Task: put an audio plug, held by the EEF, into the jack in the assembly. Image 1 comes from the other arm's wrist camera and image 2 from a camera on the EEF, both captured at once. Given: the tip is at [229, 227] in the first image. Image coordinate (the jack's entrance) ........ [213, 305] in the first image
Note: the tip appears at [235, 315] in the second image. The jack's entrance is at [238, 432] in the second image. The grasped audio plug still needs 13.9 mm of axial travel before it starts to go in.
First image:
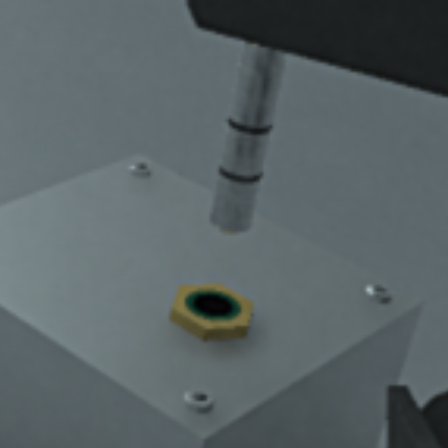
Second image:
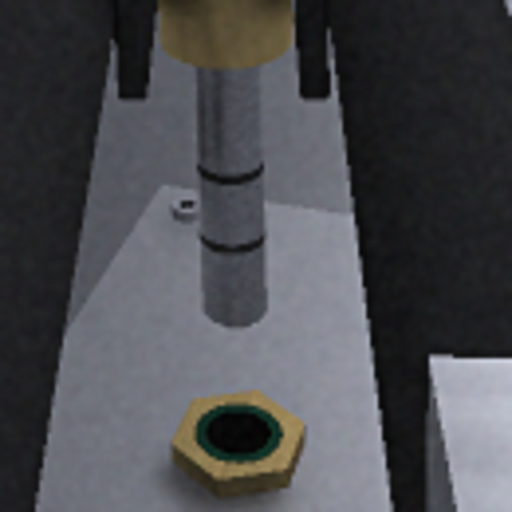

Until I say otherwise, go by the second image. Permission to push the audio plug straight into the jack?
Yes. It's lined up and straight, so guide it straight in.
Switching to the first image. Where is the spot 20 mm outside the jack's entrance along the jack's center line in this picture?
[236, 190]
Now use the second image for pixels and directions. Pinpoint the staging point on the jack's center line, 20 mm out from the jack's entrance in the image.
[232, 261]
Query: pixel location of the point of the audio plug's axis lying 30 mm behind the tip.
[226, 38]
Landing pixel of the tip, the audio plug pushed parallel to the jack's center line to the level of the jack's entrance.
[239, 433]
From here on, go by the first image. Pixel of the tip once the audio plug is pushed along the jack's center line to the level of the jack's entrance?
[213, 305]
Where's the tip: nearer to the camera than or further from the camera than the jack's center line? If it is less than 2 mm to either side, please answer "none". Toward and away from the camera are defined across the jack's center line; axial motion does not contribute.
none
